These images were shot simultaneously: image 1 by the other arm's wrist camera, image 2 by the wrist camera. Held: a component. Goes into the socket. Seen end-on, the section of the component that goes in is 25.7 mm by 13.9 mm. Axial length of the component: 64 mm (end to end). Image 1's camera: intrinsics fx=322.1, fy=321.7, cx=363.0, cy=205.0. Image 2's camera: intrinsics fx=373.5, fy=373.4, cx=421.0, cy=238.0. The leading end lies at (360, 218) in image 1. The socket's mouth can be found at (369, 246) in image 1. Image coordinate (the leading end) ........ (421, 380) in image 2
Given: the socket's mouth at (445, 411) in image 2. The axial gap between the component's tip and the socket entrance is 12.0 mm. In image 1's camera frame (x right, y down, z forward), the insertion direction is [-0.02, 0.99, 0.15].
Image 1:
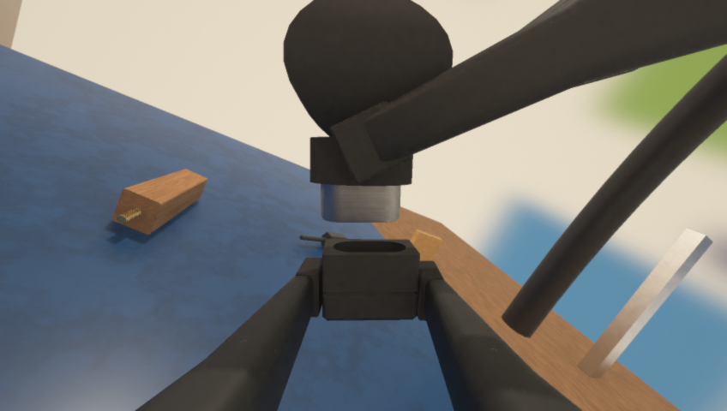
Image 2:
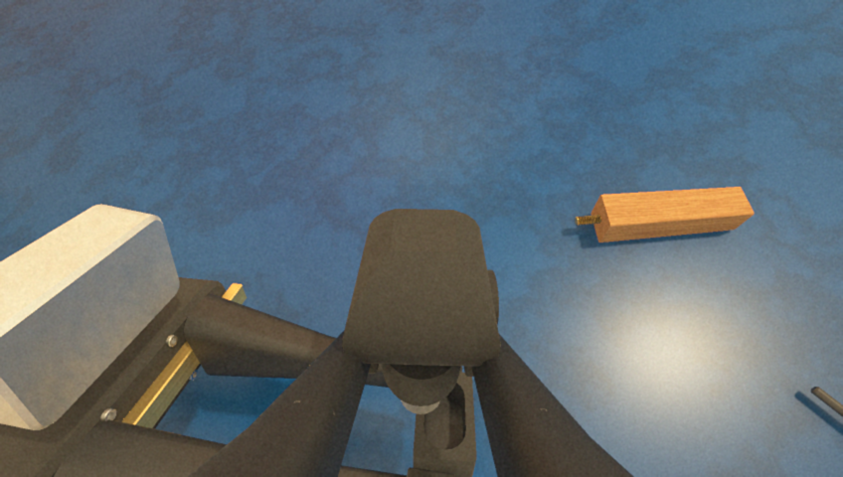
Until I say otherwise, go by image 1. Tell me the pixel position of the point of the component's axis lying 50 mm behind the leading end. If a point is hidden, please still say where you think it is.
(363, 56)
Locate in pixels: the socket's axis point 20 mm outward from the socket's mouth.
(370, 191)
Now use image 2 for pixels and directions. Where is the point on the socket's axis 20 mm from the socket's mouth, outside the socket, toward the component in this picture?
(448, 378)
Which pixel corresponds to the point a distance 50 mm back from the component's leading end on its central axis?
(423, 272)
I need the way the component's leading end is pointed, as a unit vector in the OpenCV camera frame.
[-0.01, 0.81, 0.59]
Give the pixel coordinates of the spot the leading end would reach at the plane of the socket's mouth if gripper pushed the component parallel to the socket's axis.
(420, 399)
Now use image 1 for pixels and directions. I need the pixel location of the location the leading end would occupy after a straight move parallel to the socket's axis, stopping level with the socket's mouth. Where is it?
(359, 253)
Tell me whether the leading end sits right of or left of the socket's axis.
Left
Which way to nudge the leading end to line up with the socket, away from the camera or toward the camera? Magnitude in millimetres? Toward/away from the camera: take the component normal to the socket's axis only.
Away, 9.3 mm
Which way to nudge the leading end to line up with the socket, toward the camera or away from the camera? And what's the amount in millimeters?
Away, 9.3 mm
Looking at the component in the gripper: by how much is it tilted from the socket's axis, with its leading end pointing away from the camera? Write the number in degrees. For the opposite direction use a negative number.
0
